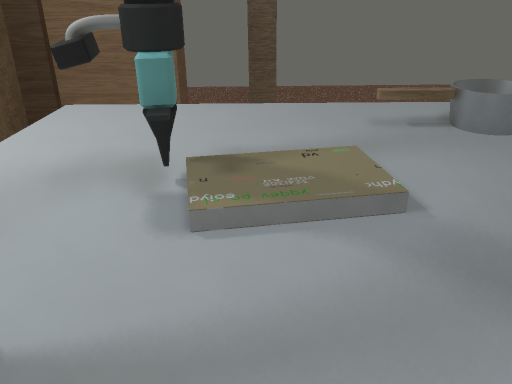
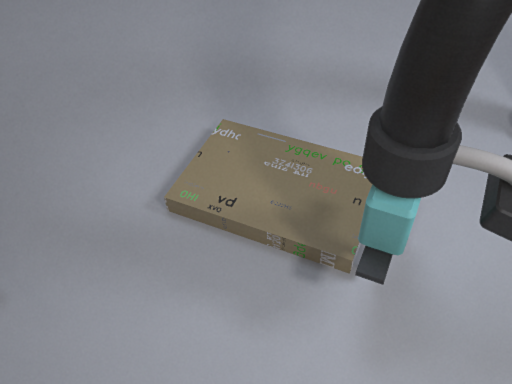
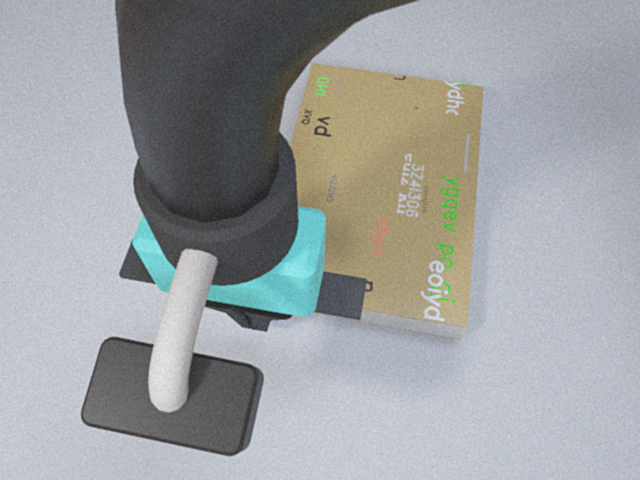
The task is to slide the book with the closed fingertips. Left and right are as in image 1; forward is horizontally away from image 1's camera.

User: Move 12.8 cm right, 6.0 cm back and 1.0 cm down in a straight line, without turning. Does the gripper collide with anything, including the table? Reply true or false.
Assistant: true
